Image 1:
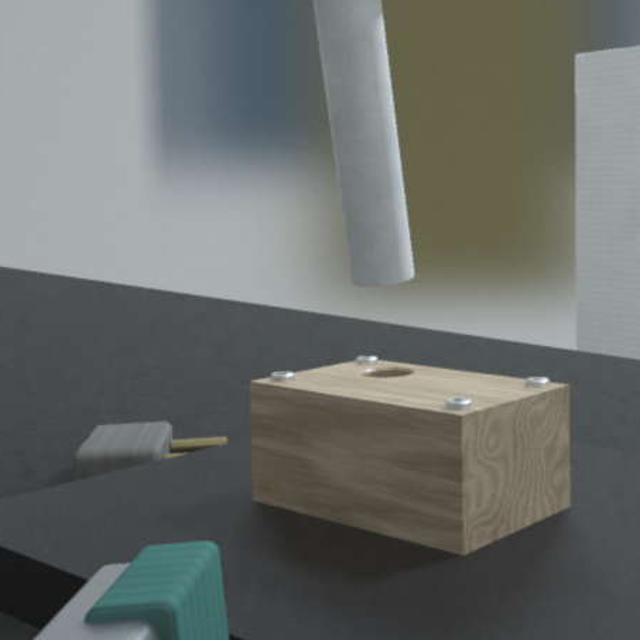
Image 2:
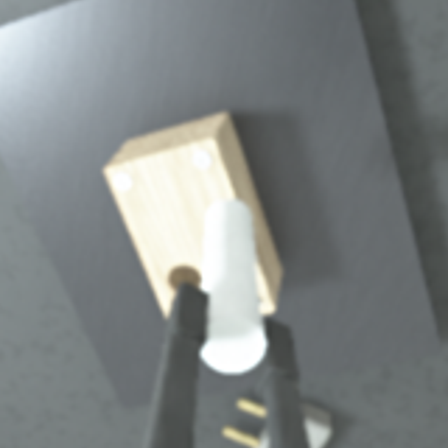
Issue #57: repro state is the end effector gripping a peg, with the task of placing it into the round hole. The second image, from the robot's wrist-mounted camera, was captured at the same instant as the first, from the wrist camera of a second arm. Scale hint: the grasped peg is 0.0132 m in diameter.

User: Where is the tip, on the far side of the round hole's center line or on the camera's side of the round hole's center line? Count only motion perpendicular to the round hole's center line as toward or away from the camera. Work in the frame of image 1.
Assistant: camera's side

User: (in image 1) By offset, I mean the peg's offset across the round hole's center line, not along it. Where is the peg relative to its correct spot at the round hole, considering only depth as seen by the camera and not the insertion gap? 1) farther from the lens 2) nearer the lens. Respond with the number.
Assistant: 2

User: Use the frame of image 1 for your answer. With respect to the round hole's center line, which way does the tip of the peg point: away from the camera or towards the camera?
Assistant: away

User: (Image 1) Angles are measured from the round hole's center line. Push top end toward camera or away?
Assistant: away

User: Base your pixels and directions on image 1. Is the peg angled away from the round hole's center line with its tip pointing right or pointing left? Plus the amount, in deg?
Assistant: 6 degrees right

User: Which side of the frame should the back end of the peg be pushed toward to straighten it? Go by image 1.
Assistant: Right
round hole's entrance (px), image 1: (386, 372)
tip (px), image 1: (383, 278)
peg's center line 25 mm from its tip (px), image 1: (368, 162)
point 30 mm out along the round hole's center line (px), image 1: (384, 255)
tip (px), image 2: (229, 219)
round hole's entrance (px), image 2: (185, 281)
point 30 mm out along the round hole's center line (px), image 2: (166, 326)
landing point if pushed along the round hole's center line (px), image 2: (242, 184)
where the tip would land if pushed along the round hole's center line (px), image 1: (385, 408)
